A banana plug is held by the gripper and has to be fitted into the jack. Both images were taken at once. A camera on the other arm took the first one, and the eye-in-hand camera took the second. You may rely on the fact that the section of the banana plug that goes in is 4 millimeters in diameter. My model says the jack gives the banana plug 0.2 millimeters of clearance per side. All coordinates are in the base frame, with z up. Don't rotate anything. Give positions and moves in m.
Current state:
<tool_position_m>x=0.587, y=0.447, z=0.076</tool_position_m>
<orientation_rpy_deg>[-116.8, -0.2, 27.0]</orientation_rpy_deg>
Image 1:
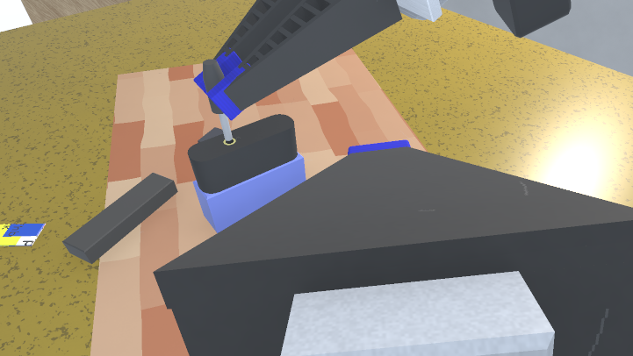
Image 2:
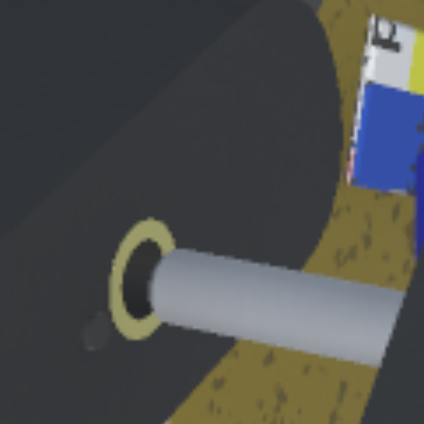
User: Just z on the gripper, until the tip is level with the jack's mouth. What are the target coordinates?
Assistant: x=0.587, y=0.447, z=0.075

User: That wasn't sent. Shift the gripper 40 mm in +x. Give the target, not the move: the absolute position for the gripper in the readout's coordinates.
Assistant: x=0.627, y=0.447, z=0.076
